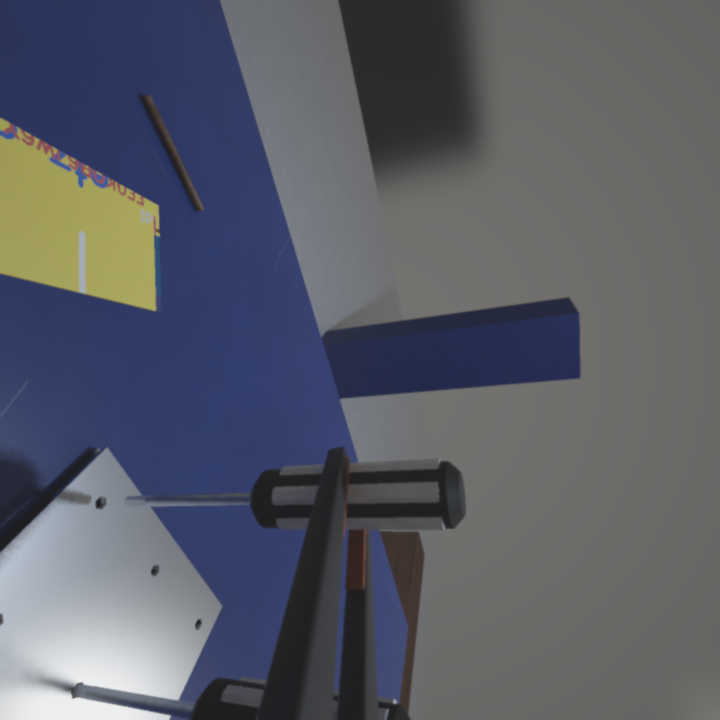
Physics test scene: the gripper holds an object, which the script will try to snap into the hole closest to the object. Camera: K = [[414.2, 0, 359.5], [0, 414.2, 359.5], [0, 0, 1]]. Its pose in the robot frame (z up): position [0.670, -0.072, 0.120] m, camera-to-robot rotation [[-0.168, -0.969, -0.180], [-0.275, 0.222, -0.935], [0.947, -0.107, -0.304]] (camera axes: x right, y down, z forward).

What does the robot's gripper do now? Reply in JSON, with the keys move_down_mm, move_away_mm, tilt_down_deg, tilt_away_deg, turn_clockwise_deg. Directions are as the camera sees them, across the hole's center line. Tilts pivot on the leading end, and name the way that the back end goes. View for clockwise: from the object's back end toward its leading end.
{"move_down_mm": 0.6, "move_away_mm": 1.4, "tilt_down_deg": 1, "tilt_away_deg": 1, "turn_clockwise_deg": 0}
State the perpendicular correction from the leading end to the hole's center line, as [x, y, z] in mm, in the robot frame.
[-1.2, -0.9, 0.0]
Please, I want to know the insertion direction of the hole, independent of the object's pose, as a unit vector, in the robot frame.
[0.00, 0.00, -1.00]
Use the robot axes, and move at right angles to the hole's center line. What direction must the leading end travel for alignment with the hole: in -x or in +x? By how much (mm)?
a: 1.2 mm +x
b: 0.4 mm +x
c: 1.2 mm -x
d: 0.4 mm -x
c
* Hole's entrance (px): (101, 503)
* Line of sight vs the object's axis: 42.3 degrees
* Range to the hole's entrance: 18.9 cm
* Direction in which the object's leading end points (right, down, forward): [-0.94, 0.12, 0.31]
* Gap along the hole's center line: 14.1 mm
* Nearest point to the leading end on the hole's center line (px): (130, 502)
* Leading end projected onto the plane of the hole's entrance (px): (97, 501)
